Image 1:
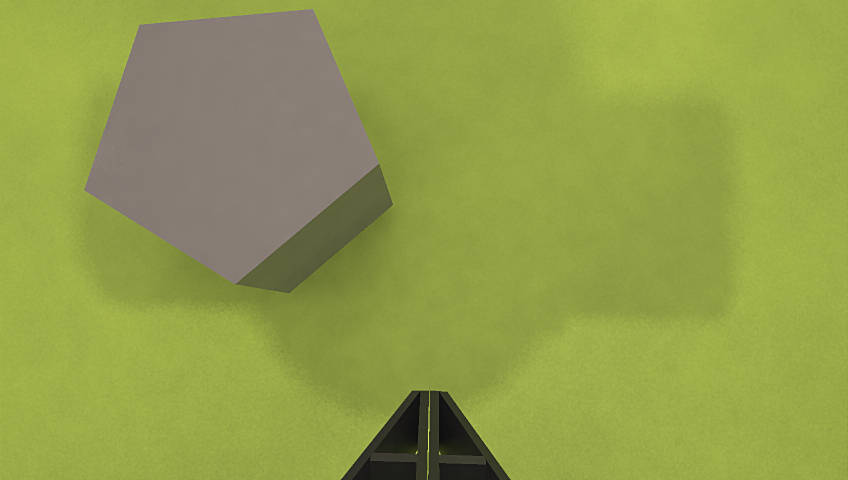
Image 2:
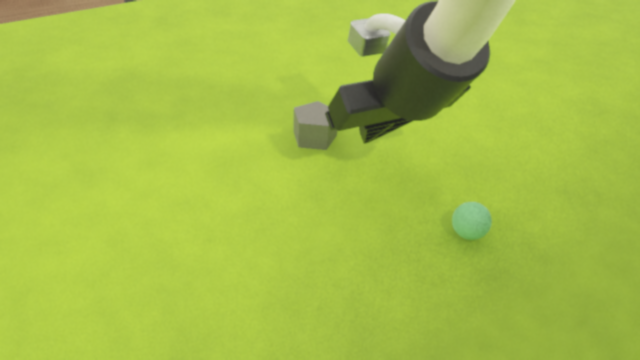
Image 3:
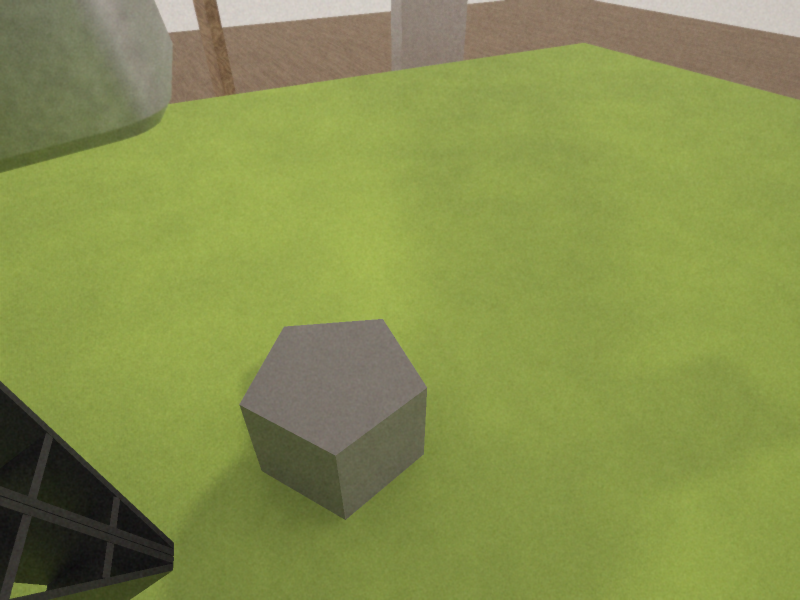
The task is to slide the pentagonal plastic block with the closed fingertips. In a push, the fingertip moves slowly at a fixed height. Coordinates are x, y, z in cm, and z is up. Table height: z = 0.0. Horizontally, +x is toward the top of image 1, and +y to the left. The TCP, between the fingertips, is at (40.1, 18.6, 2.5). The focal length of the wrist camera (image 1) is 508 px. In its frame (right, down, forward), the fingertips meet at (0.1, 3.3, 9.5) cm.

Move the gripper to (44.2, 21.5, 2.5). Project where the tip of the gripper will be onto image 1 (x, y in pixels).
(282, 203)

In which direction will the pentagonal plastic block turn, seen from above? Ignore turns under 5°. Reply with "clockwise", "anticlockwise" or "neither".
neither

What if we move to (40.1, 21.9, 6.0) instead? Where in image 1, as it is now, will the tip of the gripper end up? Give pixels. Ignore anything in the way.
(149, 478)

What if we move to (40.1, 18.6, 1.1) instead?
(429, 406)
